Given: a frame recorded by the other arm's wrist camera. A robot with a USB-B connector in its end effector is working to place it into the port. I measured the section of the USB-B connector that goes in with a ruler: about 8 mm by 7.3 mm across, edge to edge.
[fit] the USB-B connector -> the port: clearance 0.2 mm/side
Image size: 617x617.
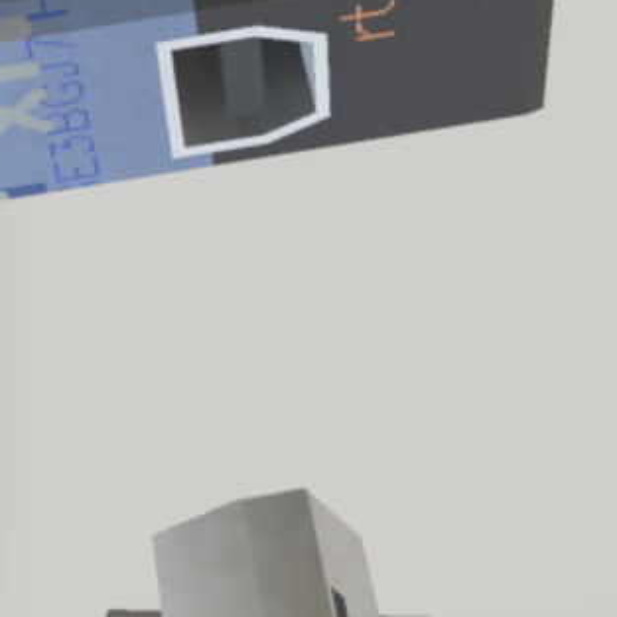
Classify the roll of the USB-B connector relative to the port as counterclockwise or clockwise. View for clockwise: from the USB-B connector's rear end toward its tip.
counterclockwise
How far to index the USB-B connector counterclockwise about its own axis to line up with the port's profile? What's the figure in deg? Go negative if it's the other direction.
-25
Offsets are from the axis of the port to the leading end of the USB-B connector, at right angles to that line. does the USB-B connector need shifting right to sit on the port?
yes
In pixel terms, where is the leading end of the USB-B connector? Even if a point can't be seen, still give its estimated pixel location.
(263, 537)
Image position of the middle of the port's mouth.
(246, 88)
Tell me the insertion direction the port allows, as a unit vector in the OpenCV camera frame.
[-0.11, -0.74, 0.67]
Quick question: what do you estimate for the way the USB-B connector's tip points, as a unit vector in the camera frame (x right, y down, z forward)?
[-0.11, -0.71, 0.69]
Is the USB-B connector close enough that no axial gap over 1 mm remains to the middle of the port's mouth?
no
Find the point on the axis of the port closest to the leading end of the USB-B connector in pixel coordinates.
(341, 524)
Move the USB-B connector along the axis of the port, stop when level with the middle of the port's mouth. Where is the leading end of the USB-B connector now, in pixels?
(182, 100)
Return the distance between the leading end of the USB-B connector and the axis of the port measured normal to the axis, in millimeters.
3.6
